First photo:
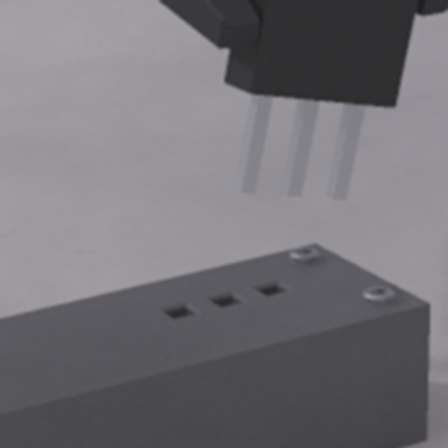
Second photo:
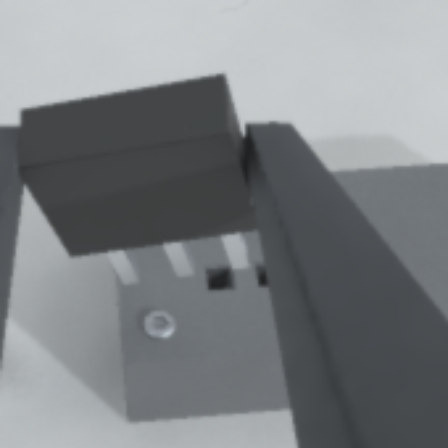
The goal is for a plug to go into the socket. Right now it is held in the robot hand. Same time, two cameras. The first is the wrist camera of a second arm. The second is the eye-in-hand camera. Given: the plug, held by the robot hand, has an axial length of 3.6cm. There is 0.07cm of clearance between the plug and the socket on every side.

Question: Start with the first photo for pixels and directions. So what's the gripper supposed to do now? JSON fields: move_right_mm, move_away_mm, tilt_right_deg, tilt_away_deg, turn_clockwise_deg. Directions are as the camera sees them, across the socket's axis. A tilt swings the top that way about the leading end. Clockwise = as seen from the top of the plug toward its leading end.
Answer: {"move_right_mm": -10.0, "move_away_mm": -11.6, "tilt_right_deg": -12, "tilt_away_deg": -8, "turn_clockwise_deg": -4}
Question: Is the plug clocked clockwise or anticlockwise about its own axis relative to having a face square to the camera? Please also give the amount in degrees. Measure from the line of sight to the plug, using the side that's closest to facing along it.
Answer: anticlockwise, 30 degrees
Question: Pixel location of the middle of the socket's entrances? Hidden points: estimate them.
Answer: (227, 299)
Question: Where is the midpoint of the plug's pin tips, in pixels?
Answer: (290, 194)
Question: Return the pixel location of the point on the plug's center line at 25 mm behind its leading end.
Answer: (322, 28)
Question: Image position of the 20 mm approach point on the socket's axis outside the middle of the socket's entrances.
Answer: (223, 171)
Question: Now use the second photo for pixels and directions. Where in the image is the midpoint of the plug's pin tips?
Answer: (185, 268)
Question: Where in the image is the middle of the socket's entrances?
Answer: (269, 273)
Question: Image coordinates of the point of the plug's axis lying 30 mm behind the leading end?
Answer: (134, 151)
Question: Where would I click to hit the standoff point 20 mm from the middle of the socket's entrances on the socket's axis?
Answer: (284, 201)
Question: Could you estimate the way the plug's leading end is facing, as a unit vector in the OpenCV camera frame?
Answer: [0.25, 0.60, 0.76]
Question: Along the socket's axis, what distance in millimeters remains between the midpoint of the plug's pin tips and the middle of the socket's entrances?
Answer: 12.2 mm
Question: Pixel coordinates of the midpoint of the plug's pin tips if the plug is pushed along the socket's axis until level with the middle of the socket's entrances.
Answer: (182, 309)
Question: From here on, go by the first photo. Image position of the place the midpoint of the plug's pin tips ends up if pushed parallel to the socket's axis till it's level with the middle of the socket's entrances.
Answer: (291, 269)
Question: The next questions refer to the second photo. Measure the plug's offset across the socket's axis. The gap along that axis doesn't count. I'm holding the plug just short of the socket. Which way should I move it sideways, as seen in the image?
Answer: Right.
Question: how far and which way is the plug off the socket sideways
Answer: 12.5 mm left
